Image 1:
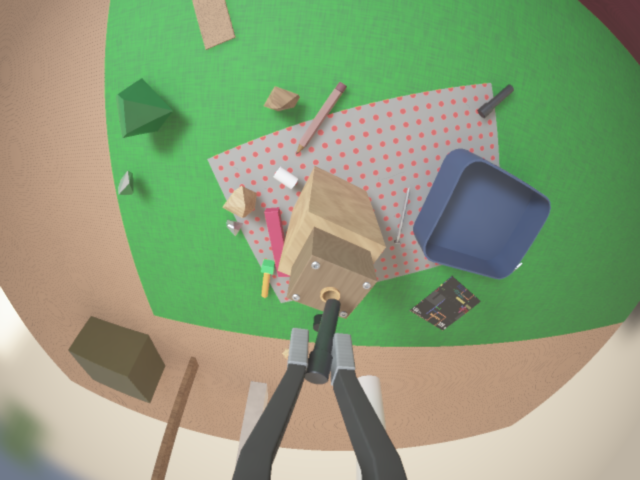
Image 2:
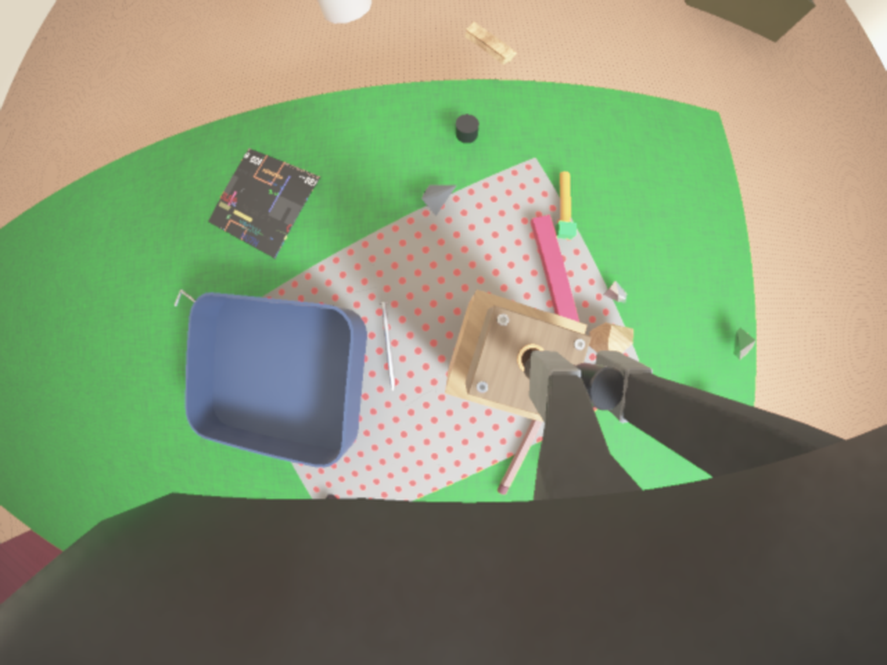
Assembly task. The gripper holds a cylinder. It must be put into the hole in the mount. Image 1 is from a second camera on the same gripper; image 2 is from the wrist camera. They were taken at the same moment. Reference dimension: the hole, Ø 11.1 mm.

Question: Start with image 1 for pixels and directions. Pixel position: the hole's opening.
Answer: (330, 296)
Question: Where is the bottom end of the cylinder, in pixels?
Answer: (333, 302)
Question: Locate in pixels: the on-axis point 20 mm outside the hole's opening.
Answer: (330, 317)
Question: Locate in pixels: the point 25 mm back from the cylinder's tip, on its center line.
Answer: (327, 330)
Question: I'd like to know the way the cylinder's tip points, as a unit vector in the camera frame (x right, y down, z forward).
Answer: [0.19, -0.49, 0.85]
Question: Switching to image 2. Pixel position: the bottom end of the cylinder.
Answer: (533, 368)
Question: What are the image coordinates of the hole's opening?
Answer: (532, 359)
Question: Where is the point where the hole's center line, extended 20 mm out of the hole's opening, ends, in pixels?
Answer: (542, 363)
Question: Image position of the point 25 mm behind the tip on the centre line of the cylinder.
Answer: (558, 375)
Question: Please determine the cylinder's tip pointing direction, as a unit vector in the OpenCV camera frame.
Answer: [-0.14, -0.01, 0.99]
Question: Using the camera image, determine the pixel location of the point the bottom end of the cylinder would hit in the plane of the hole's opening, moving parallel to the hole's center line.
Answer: (529, 366)
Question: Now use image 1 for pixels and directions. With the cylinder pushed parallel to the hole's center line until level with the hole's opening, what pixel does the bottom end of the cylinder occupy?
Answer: (333, 293)
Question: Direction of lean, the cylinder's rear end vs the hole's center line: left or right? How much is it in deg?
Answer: left, 10 deg
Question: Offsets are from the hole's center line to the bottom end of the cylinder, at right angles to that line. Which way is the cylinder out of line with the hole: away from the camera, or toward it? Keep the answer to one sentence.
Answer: It is out of line toward the camera.
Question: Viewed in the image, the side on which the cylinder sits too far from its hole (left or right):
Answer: Right
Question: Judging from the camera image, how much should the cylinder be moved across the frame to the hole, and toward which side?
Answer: 2.2 mm toward the left
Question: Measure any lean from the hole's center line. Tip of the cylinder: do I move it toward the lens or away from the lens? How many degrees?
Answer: Toward the lens, 2°
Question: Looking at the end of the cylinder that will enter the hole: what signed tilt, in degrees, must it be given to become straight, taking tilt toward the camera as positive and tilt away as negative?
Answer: 2°
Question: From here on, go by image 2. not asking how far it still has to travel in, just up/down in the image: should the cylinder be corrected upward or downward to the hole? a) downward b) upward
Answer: b
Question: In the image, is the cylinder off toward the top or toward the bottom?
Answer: Bottom
